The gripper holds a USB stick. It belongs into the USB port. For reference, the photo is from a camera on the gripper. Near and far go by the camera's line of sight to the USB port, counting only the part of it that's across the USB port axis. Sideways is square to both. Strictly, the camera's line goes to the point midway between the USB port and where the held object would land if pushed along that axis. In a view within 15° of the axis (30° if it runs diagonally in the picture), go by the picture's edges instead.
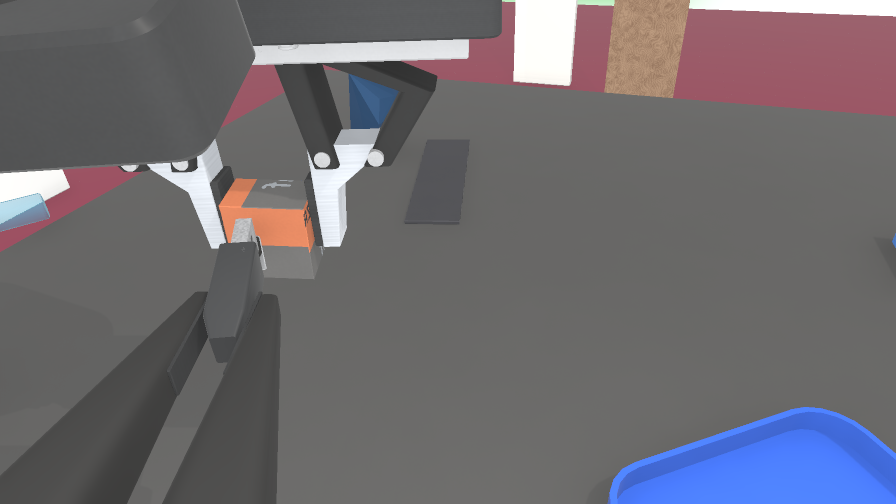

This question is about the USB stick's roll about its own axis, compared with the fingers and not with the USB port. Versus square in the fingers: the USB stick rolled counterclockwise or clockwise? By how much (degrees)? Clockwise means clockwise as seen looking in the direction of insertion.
Clockwise, 0.2°

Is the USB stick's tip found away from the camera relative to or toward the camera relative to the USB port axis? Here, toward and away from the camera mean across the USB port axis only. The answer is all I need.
Toward

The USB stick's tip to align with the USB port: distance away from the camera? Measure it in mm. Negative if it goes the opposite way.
8.3

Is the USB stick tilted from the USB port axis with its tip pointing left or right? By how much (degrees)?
Left, 10.4°

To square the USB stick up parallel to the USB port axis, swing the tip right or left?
Right

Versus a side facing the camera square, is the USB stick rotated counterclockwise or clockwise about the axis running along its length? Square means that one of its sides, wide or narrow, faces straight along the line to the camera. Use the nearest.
Counterclockwise

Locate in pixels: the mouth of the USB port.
(254, 252)

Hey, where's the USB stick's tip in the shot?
(247, 234)

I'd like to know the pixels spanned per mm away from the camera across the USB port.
2.5

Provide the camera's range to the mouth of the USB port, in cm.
19.2 cm

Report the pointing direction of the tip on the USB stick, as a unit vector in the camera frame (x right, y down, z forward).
[-0.14, -0.64, 0.75]

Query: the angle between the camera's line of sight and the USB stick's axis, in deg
39.2°

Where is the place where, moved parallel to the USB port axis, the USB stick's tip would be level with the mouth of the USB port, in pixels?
(250, 228)

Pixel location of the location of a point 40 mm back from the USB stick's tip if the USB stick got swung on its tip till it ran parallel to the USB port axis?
(196, 330)
